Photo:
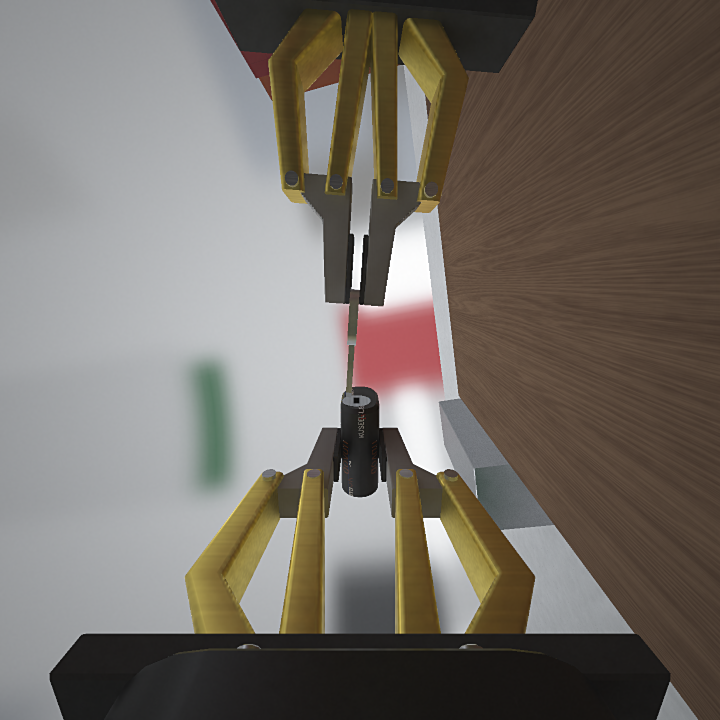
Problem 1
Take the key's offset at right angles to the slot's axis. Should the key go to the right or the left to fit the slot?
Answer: It should go to the right.
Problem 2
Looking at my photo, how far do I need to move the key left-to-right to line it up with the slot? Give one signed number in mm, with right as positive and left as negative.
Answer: +3.4 mm
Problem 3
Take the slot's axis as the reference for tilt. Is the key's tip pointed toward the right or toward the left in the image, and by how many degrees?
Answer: Toward the left, 4°
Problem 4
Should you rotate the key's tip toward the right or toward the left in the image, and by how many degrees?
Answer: Toward the right, 4°
